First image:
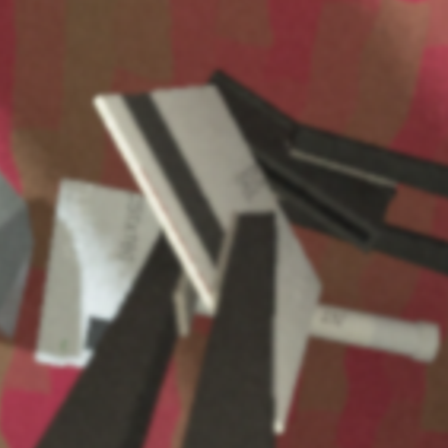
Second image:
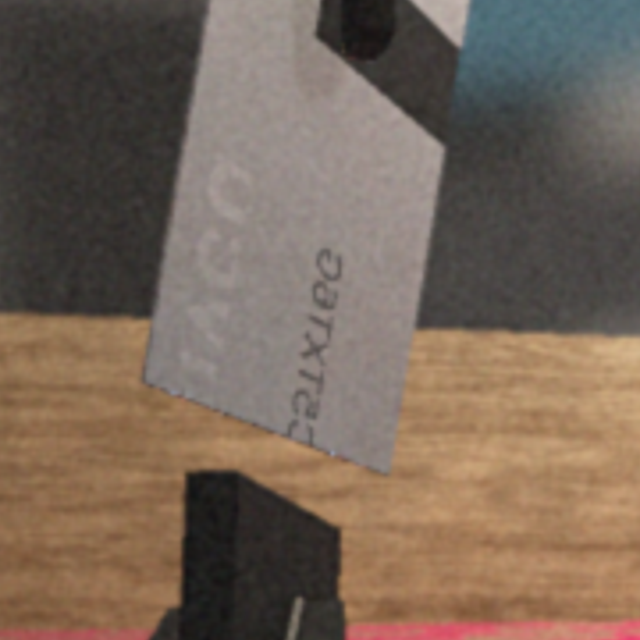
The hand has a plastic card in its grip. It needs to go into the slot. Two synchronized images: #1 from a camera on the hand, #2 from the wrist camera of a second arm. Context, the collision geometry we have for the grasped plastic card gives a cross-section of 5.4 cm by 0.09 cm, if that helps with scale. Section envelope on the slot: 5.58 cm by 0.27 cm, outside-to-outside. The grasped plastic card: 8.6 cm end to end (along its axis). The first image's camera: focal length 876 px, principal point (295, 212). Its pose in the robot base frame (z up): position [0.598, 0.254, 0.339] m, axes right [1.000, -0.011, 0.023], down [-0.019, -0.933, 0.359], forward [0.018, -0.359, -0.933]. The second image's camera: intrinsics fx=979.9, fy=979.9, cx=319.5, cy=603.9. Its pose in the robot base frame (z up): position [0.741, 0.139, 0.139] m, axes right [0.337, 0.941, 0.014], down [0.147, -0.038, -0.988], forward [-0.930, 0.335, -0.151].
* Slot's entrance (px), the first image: (275, 177)
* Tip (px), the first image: (267, 187)
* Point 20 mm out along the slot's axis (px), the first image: (260, 198)
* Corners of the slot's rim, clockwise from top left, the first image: (184, 110), (370, 235), (364, 243), (179, 119)
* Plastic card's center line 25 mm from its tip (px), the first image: (251, 203)
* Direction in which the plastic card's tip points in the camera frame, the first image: [0.10, -0.16, 0.98]
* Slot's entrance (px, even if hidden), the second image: (278, 504)
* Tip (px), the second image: (281, 436)
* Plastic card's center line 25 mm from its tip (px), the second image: (308, 277)
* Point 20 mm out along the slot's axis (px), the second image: (282, 374)
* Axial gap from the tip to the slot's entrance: 10.5 mm
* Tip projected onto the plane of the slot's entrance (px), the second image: (278, 504)
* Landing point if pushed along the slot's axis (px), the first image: (274, 177)
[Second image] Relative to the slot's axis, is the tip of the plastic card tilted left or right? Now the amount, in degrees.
8 deg left
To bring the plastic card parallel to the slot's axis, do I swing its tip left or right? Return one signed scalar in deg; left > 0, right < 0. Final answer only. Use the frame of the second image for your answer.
-8
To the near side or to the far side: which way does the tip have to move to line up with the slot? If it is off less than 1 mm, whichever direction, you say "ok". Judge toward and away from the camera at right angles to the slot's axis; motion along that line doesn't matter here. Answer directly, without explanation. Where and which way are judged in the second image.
ok
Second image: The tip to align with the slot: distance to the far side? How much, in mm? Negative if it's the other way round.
-0.2
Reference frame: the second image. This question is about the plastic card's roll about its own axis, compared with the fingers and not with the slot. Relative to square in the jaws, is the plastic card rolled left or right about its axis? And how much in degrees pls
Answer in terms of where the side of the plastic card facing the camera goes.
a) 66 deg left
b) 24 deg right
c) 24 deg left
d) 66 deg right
b
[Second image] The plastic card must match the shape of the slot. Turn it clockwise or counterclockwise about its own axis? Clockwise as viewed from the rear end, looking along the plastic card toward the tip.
Counterclockwise
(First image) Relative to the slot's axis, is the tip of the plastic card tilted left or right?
Left
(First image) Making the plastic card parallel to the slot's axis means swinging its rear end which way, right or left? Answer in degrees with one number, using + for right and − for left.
-3
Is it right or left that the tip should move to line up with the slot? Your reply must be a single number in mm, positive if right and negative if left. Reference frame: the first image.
0.2
